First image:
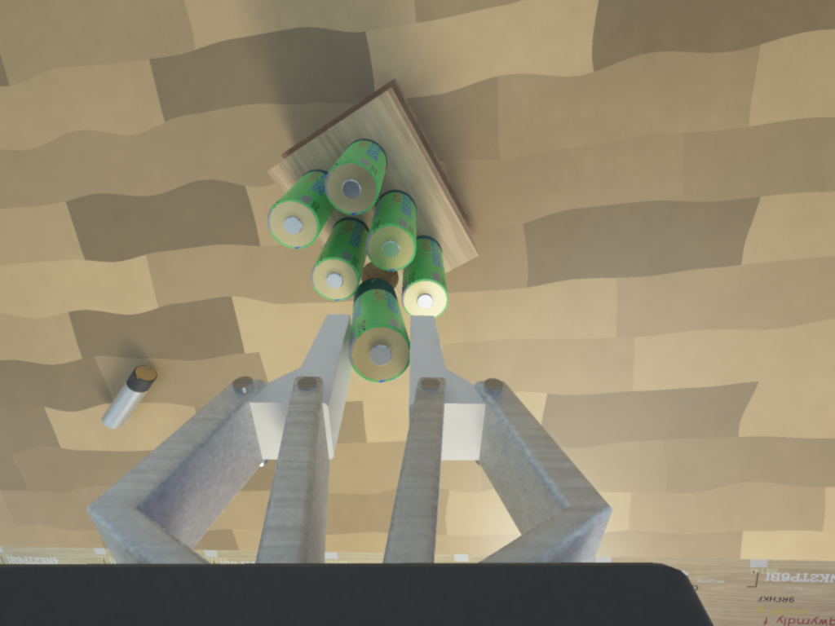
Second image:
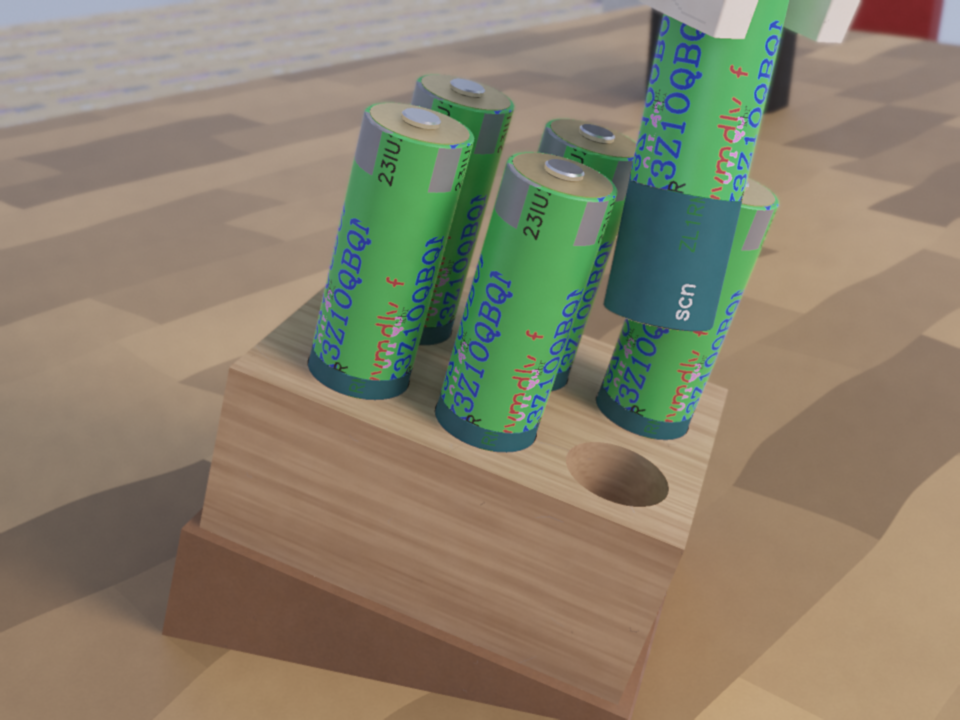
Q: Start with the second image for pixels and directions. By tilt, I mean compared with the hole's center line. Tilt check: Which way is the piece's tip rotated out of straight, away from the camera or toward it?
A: The tip is rotated 13° toward the camera.
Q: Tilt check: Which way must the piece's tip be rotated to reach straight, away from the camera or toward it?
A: The tip must be rotated 13° away from the camera.
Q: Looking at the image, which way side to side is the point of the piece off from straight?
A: Right
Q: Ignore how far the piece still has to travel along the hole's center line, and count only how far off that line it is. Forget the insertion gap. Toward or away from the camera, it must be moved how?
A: Toward the camera
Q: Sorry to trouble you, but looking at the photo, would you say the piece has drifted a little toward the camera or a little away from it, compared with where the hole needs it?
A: away
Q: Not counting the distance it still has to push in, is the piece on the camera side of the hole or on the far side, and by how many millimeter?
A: On the far side, 2.1 mm.
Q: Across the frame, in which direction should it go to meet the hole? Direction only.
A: right
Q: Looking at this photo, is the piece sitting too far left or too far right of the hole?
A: It's sitting too far left.
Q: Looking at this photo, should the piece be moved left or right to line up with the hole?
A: It should be moved right.
